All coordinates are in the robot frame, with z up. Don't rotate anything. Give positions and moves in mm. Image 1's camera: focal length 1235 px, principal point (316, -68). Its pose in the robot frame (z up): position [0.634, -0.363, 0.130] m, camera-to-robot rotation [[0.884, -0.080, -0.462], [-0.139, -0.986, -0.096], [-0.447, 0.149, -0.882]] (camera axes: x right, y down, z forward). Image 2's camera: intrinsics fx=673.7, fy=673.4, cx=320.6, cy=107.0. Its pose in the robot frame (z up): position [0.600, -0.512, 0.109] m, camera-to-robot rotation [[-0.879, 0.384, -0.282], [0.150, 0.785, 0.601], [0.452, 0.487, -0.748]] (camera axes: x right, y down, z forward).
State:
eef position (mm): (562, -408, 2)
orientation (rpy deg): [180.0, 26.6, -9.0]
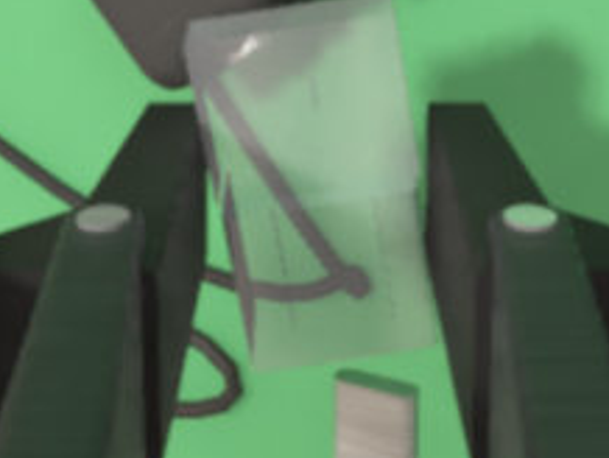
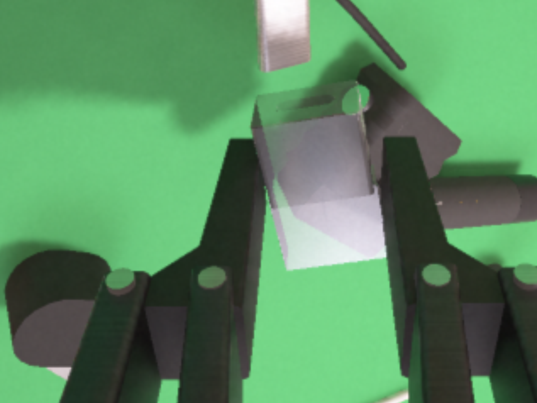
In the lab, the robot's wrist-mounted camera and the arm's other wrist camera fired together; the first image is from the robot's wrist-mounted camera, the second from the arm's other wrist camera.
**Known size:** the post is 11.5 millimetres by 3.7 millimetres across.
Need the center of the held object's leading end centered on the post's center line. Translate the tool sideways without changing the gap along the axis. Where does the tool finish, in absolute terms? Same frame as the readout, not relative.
(565, -408, -1)
